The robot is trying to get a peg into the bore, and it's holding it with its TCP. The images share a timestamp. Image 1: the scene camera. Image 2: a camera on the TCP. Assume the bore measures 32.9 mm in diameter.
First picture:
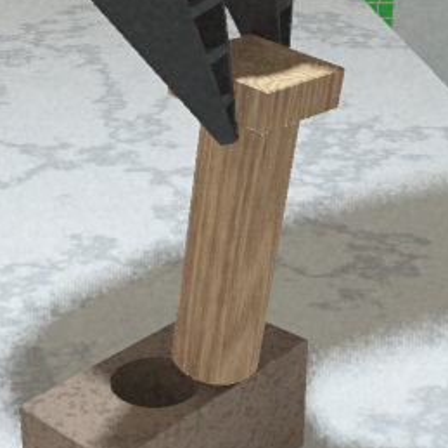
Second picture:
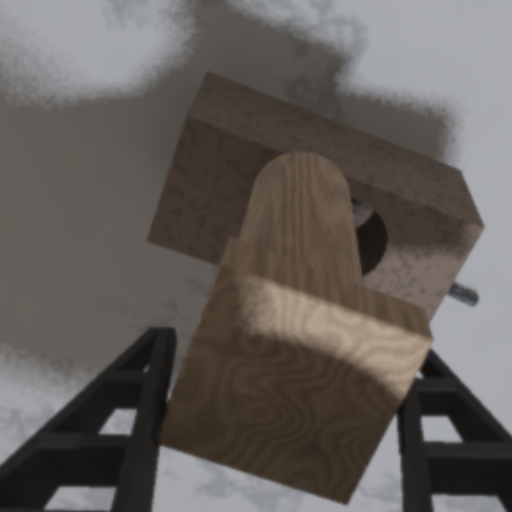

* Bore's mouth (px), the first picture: (155, 381)
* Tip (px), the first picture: (214, 362)
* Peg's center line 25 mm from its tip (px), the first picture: (222, 303)
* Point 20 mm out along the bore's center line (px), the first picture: (154, 333)
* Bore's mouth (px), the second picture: (338, 241)
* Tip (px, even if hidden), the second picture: (301, 198)
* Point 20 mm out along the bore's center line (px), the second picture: (340, 271)
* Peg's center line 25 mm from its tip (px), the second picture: (299, 224)
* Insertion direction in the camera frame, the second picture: [0.01, -0.50, 0.86]
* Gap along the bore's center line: 4.9 mm
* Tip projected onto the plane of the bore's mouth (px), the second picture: (301, 191)
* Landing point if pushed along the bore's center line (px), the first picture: (214, 373)

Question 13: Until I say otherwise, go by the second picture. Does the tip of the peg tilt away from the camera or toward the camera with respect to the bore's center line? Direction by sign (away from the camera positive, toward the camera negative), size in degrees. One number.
7

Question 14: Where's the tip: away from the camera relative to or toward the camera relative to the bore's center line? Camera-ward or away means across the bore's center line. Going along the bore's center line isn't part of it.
Toward

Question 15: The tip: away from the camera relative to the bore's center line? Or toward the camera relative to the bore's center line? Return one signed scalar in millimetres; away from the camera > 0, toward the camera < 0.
-18.1

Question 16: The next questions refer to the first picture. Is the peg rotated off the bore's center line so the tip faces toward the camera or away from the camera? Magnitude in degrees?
3 deg away

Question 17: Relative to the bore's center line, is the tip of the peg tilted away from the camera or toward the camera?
Away
